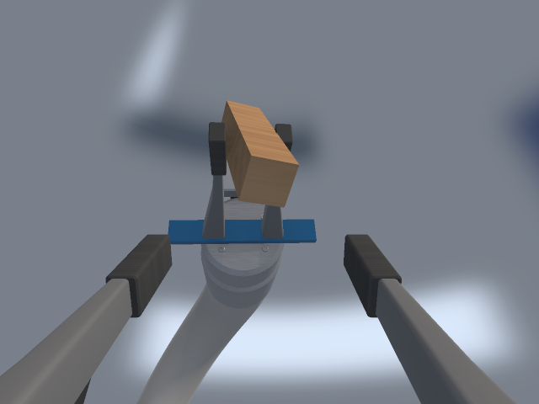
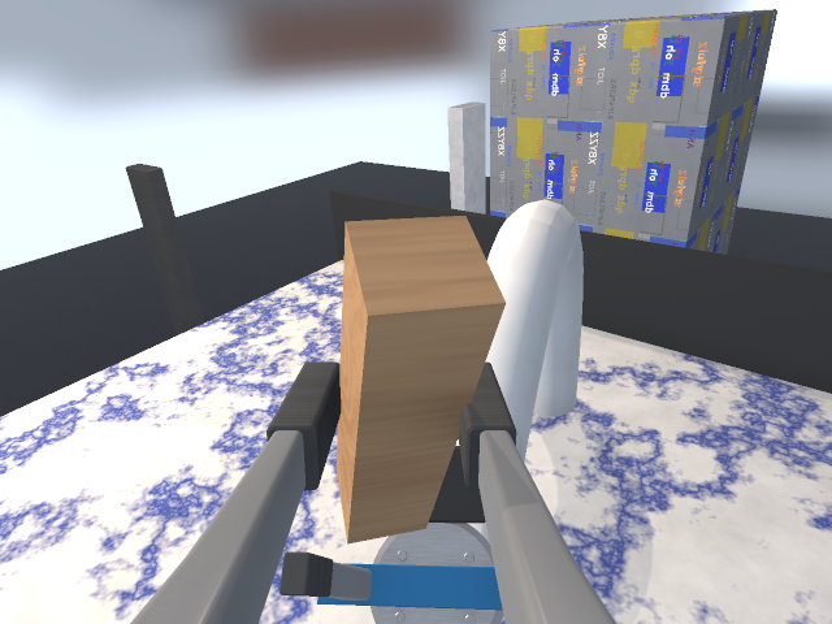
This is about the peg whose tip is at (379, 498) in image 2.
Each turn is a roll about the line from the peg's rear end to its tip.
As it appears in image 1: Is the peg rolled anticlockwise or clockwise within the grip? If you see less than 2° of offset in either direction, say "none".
Clockwise
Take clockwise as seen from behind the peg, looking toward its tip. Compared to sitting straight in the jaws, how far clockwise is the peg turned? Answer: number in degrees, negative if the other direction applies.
-13
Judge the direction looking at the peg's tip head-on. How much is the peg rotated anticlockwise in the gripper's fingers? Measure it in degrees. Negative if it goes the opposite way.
-13
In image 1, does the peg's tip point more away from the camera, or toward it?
Toward
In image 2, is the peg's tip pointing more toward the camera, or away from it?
Away
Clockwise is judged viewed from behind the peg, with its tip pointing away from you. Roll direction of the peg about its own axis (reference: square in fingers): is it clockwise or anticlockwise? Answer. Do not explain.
Anticlockwise
